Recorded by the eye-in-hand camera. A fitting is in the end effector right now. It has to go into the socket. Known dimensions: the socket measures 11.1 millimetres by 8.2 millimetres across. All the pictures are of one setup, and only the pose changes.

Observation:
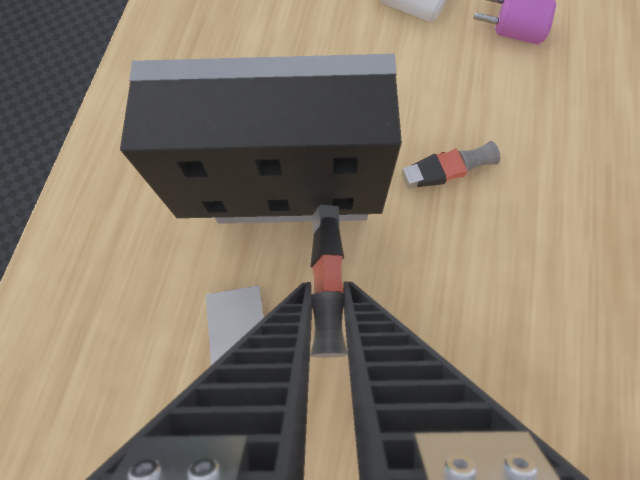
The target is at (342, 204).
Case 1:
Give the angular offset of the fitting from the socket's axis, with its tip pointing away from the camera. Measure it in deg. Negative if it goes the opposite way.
0

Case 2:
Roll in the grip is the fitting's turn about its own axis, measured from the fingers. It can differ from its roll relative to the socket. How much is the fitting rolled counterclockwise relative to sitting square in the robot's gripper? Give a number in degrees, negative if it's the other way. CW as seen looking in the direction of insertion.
-16

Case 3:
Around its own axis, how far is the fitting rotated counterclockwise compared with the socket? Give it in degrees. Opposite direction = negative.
-16
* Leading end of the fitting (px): (325, 210)
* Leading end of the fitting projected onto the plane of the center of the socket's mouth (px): (325, 205)

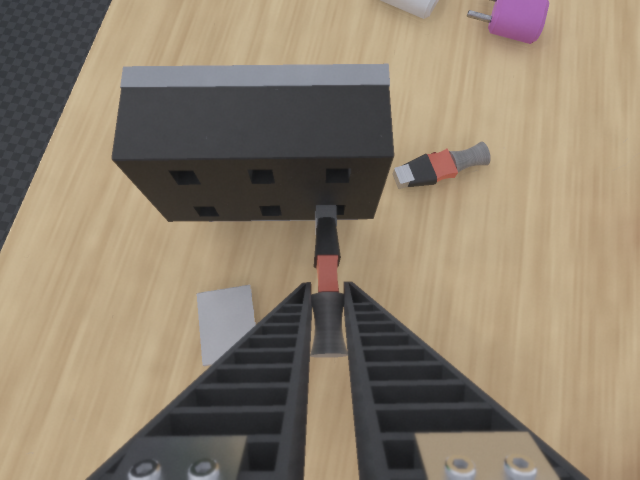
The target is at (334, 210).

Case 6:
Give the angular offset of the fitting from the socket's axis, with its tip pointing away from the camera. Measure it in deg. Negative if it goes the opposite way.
2

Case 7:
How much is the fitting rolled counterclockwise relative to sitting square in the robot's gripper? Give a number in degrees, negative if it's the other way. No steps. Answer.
-3

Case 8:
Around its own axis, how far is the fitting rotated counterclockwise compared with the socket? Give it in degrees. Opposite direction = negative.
-2
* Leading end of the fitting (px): (325, 210)
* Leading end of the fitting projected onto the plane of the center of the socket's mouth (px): (325, 209)

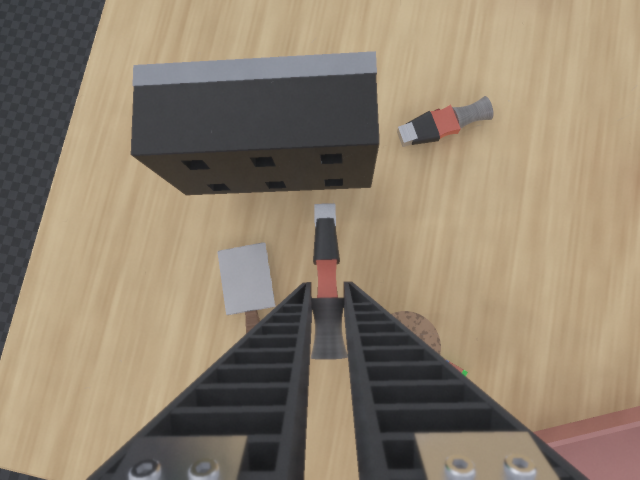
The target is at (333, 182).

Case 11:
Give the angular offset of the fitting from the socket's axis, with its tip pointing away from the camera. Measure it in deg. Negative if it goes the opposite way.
0

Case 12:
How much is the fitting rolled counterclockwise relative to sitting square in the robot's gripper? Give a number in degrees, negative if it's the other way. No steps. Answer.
0

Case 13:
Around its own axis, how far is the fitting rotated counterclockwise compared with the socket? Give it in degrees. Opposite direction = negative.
-2
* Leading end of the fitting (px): (324, 206)
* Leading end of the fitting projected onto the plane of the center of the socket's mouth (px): (323, 166)
